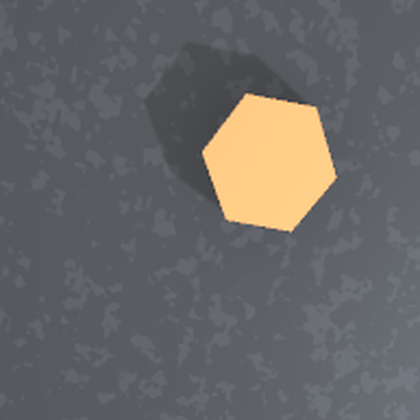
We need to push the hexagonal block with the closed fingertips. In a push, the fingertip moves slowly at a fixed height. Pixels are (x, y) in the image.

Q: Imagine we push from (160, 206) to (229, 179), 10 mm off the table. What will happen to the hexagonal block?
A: It slides along with almost no turn.
